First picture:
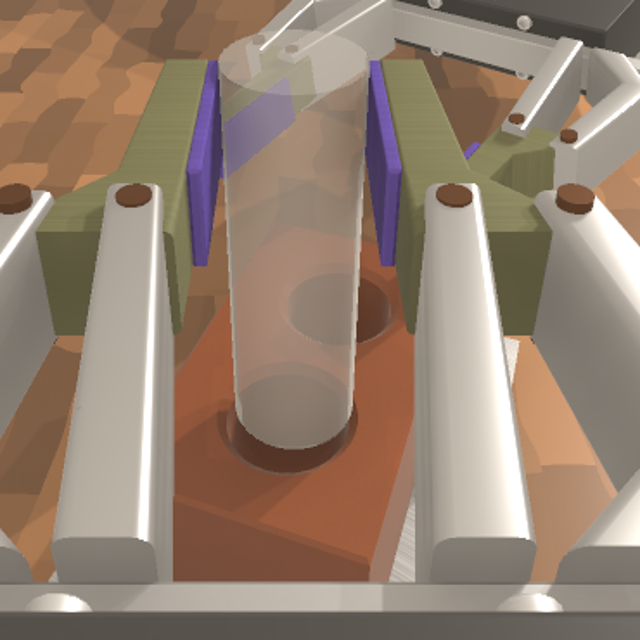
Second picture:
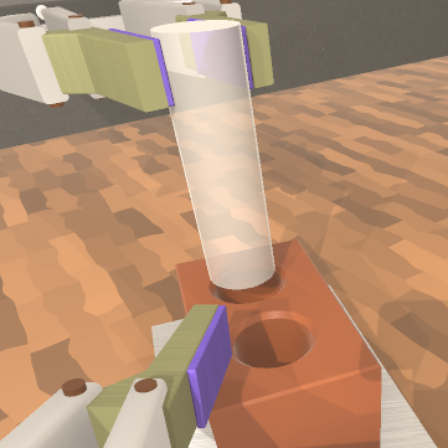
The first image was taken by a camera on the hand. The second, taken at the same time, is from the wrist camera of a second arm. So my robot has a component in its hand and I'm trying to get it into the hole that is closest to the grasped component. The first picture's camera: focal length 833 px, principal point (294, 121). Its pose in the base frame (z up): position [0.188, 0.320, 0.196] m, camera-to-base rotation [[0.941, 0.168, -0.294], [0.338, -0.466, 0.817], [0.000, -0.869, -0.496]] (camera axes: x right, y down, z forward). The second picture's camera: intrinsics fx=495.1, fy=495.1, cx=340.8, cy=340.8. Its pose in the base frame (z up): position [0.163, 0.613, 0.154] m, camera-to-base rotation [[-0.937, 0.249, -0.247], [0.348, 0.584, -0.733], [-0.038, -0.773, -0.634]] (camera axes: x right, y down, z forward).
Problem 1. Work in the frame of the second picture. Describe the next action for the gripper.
Move the component 0.2 cm right. Then guide it straight in.
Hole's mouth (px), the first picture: (287, 414)
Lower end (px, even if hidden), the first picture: (293, 403)
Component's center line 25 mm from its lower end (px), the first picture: (293, 317)
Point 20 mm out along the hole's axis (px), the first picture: (287, 348)
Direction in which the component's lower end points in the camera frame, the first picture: [0.00, 0.87, 0.50]
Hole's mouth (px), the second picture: (248, 281)
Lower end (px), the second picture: (243, 273)
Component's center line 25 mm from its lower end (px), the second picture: (231, 214)
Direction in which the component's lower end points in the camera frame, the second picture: [0.04, 0.77, 0.63]
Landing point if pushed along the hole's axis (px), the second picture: (244, 282)
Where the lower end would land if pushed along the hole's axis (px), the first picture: (293, 416)
